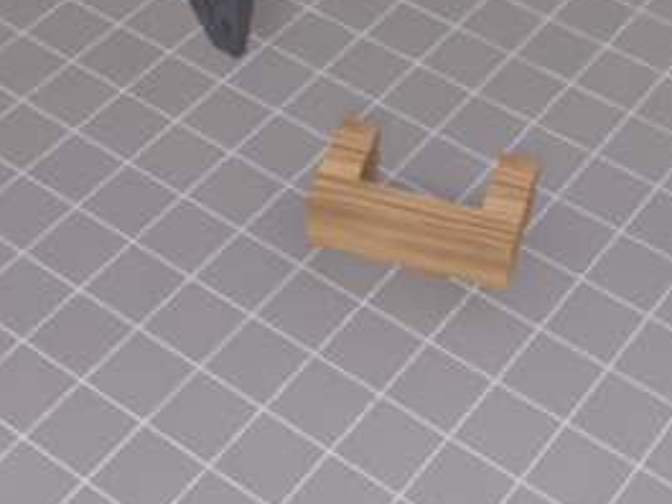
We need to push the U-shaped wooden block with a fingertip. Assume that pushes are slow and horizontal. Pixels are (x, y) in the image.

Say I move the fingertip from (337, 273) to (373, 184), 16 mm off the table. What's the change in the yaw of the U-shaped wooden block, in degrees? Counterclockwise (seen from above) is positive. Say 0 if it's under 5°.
-29
